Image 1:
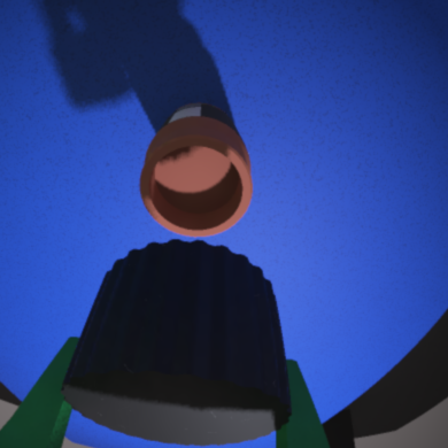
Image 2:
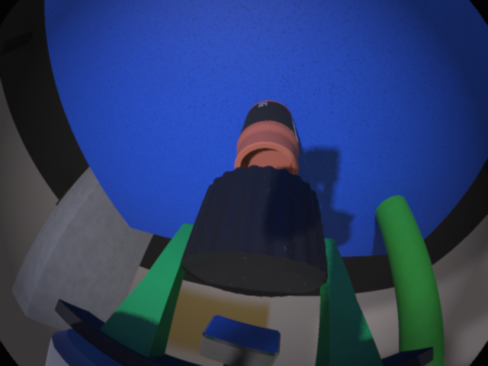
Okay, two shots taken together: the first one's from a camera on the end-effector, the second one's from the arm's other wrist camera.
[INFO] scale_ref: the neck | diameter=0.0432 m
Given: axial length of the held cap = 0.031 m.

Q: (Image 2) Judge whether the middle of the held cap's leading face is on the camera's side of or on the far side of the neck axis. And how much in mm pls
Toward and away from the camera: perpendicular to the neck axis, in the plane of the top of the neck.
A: 14.6 mm to the camera's side
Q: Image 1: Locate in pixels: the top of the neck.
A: (195, 191)
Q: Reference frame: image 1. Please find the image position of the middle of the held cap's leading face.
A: (186, 311)
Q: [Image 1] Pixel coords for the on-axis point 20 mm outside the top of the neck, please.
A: (193, 218)
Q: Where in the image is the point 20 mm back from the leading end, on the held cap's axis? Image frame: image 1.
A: (179, 377)
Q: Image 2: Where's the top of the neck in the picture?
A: (266, 170)
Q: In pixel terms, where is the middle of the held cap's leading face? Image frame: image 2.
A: (261, 211)
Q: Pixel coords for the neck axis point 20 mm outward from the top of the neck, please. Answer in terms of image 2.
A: (264, 192)
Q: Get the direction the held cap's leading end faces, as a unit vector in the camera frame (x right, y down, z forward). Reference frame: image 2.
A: [0.14, -0.68, 0.72]
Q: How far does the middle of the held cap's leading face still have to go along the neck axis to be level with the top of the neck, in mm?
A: 45.6 mm
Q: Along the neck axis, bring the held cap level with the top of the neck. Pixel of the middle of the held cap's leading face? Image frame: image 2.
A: (266, 152)
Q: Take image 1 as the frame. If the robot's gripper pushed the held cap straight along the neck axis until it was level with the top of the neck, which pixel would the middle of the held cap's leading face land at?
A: (195, 223)
